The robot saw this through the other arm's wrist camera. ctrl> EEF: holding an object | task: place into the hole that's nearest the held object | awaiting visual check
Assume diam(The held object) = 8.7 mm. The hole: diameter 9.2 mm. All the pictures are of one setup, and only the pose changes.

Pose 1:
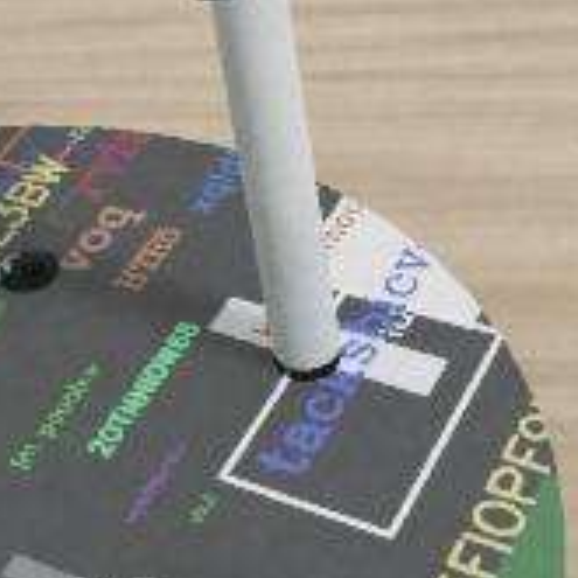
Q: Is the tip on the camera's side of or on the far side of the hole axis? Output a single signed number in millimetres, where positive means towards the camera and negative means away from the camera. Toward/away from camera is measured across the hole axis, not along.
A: 0
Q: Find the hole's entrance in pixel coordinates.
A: (307, 356)
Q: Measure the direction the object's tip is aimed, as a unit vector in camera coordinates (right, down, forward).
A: [0.16, 0.80, 0.58]

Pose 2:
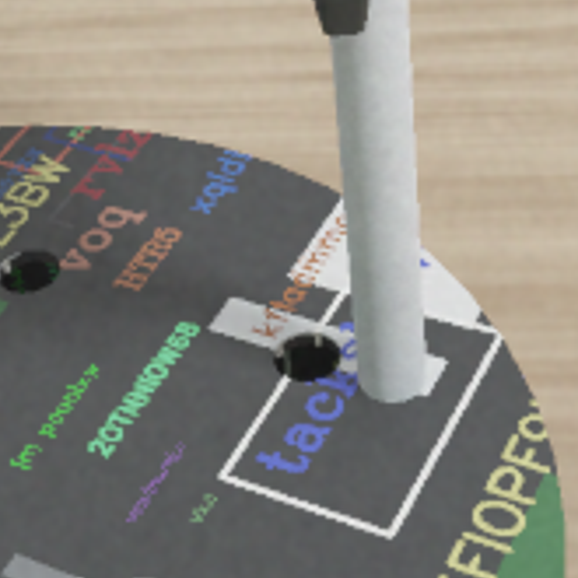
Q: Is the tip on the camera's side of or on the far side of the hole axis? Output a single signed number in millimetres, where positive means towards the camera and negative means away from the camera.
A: 5
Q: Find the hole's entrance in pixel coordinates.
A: (307, 356)
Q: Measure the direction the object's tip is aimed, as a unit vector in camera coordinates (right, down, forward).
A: [0.12, 0.79, 0.60]

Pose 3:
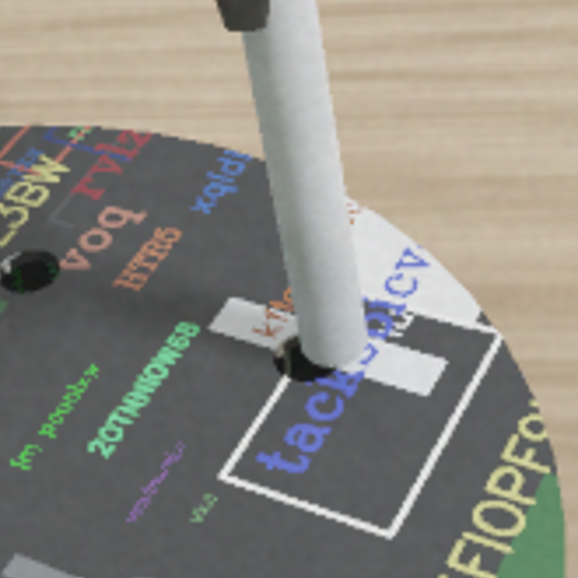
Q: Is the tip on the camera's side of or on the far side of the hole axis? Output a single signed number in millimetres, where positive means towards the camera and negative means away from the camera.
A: 0
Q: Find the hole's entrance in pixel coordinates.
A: (307, 356)
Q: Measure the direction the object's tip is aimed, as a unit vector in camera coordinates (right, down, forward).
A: [0.17, 0.74, 0.65]

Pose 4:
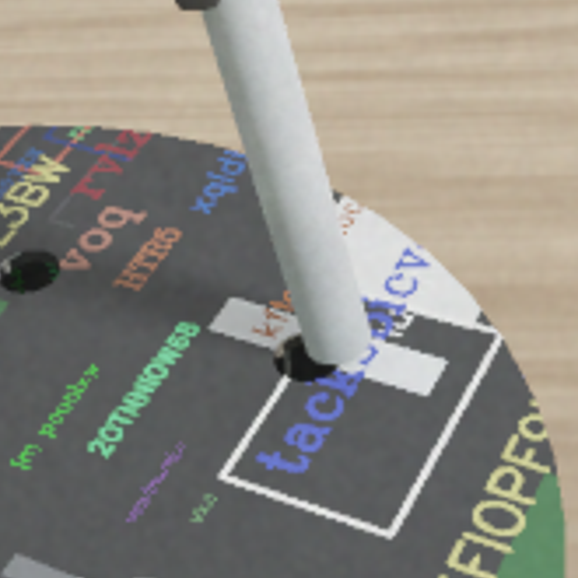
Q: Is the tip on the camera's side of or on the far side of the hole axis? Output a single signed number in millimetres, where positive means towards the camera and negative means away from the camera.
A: -1
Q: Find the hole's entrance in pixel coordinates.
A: (307, 356)
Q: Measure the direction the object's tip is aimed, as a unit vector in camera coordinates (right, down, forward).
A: [0.26, 0.77, 0.58]

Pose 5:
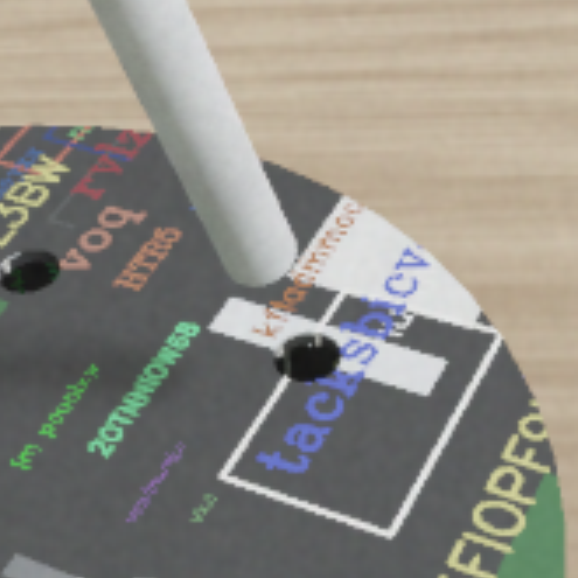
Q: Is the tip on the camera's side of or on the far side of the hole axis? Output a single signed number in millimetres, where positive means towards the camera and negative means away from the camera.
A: 11
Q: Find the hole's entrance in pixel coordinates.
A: (307, 356)
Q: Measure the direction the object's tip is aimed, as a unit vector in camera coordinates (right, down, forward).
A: [0.31, 0.63, 0.72]

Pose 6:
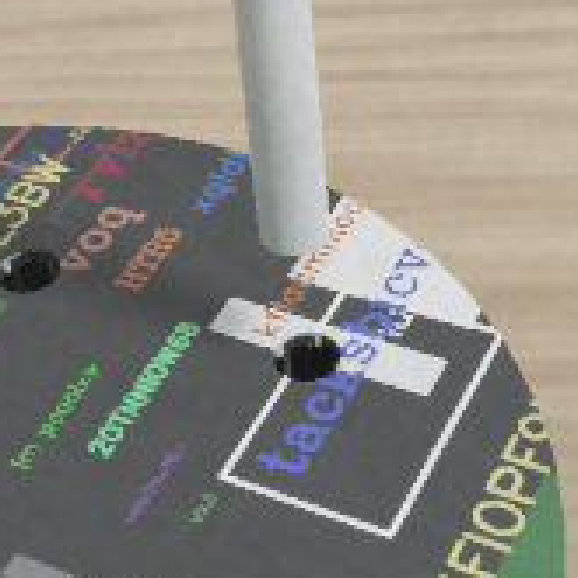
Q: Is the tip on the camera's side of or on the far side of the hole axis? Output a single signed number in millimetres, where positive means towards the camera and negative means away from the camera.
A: 0
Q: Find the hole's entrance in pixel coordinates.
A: (307, 356)
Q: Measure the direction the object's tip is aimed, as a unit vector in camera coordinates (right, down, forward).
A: [0.12, 0.80, 0.59]

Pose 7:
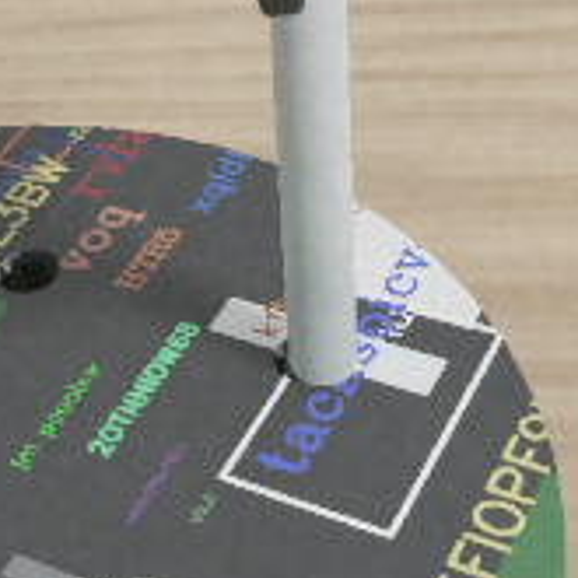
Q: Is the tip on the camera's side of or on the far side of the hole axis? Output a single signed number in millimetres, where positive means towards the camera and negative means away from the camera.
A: 1
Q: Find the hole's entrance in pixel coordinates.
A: (307, 356)
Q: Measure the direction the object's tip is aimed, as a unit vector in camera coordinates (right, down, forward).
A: [0.08, 0.80, 0.60]
